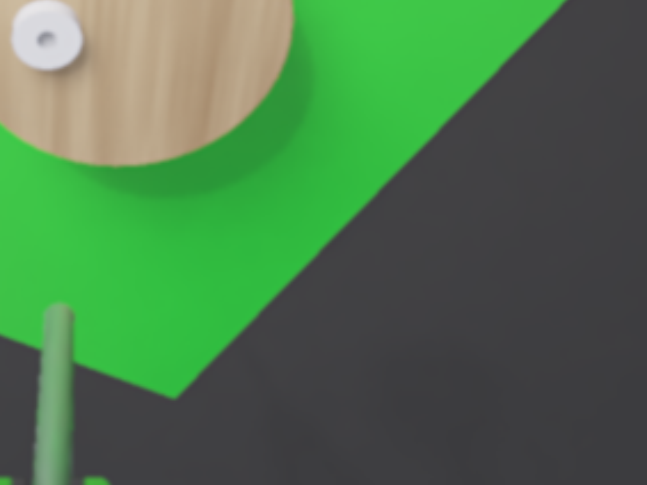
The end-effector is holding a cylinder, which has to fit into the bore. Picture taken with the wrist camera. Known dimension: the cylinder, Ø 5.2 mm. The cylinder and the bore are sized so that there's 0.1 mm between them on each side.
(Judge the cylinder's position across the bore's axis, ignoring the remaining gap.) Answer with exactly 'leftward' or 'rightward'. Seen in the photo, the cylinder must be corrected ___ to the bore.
leftward
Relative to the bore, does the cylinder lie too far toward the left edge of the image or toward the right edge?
It lies too far toward the right edge.
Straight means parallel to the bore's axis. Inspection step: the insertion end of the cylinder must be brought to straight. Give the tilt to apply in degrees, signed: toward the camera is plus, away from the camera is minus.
9°
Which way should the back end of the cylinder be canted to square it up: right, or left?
It should be canted right.
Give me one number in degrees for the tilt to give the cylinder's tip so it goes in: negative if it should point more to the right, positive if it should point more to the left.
+3°
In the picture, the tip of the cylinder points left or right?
right
